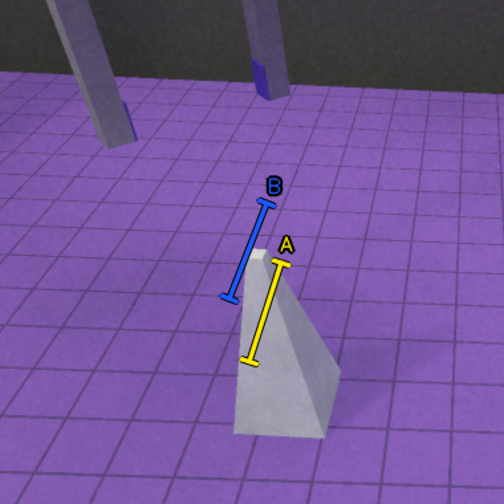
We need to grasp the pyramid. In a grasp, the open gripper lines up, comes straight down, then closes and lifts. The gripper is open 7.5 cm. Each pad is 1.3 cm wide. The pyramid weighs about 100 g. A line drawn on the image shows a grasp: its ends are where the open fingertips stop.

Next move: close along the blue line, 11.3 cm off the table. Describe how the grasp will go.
The fingers miss it, and close on air.
